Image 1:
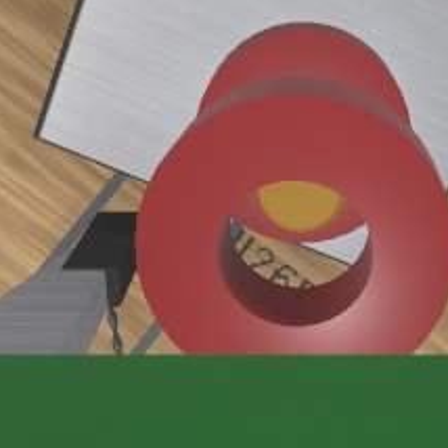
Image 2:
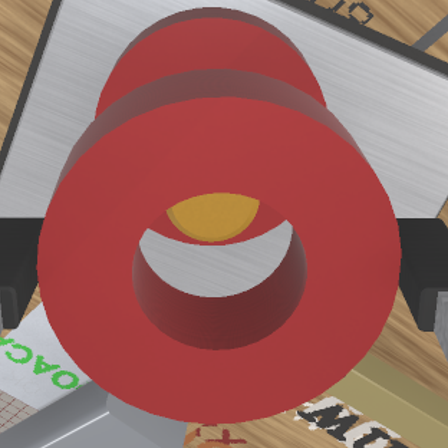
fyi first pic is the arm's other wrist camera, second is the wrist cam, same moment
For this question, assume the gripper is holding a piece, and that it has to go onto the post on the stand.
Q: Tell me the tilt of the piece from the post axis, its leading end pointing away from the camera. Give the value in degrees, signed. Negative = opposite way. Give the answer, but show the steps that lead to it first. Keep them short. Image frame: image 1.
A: If it were straight, the piece would be seen about 20° from end-on
It's seen about 19° from end-on
Its rear end leans 20 - 19 = 1° nearer to the camera, so its leading end points further from the camera
Answer: 1
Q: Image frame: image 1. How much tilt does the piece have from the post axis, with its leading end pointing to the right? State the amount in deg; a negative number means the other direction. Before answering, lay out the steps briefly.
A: Leading end at [299, 222]
10 mm back along its center line: [297, 239]
If it were straight, that would be at [299, 240]
The difference has a component of 1.9 px to the left
At about 5.25 px/mm, that's 1.9 / 5.25 = 0.4 mm
Its rear end leans asin(0.4 / 10) = 2° that way, so its leading end points to the right
Answer: 2
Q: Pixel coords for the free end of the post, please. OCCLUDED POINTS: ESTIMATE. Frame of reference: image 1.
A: [302, 193]
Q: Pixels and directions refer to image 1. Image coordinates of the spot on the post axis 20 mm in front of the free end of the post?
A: [302, 225]
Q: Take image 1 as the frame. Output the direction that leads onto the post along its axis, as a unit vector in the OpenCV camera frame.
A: [0.01, -0.35, 0.94]
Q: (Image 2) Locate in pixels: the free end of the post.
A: [211, 200]
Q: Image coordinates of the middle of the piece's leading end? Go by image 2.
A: [214, 228]
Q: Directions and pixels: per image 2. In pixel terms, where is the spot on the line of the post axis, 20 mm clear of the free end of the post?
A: [211, 239]
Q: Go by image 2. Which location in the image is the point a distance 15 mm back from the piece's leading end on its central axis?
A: [218, 264]
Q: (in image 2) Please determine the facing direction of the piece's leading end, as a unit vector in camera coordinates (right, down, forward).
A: [-0.02, -0.41, 0.91]
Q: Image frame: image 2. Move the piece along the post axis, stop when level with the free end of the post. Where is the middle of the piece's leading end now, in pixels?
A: [214, 196]
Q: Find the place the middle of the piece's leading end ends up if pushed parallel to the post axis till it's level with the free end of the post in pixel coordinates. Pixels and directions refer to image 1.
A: [299, 196]
